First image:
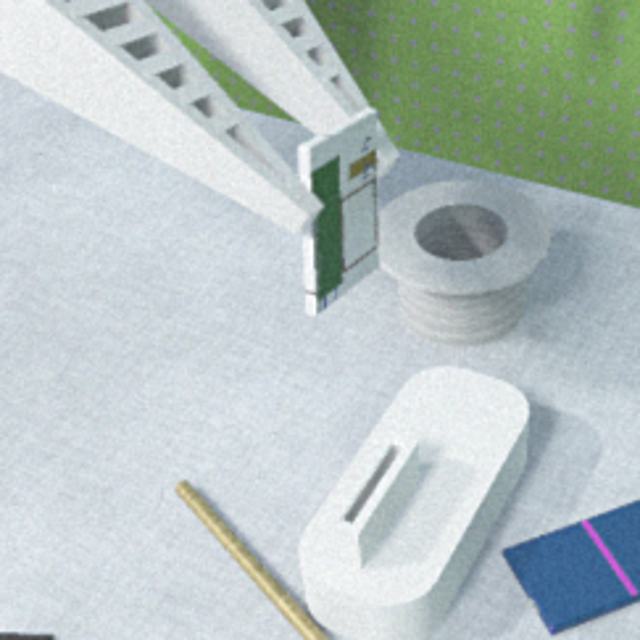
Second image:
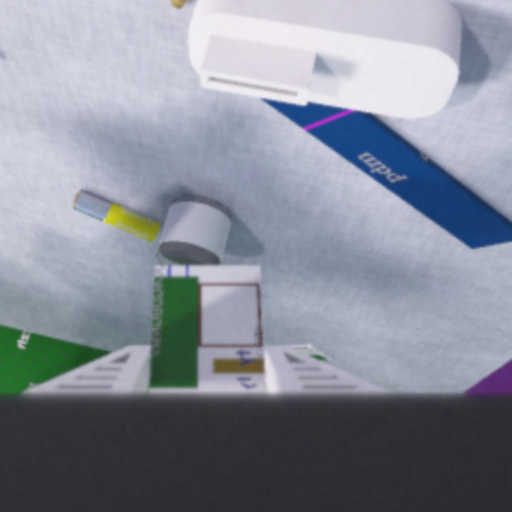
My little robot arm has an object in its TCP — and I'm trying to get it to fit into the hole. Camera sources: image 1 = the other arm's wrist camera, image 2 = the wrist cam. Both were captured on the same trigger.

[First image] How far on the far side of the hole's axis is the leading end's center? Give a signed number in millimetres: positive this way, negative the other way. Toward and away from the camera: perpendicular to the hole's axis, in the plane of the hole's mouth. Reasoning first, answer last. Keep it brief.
The first image: leading end at [344, 290], hole at [373, 480]
The second image: leading end at [207, 266], hole at [253, 87]
Let g be the gap along the axis, d the offset away from the first image's camera, and s the offset to the right in the first image
s ≈ -2.5 mm
In the first image it looks 36.3 mm out along the axis: 0.65 g + 0.76 d + 0.01 s = 36.3
In the second image it looks 42.2 mm out along the axis: 0.81 g - 0.35 d + 0.46 s = 42.2
Solving: g = 54.2 mm, d = 1.5 mm
Final answer: 1.5
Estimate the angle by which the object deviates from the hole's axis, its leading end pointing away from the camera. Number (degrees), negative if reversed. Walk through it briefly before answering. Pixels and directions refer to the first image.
If it were straight, the object would be seen about 50° from end-on
It's seen about 64° from end-on
Its back end leans 64 - 50 = 14° further from the camera, so its leading end points nearer to the camera
Final answer: -14
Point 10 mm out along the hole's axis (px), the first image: [370, 450]
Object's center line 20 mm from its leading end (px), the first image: [341, 191]
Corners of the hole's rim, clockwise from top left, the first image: [393, 441], [403, 445], [352, 522], [342, 518]
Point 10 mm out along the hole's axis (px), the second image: [245, 117]
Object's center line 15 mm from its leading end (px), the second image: [207, 330]
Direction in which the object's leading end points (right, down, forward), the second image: [0.00, -0.81, 0.59]
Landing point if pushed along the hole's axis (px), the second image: [253, 81]
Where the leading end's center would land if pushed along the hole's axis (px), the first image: [361, 476]
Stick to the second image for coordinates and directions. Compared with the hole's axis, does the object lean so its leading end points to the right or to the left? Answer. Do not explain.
Left
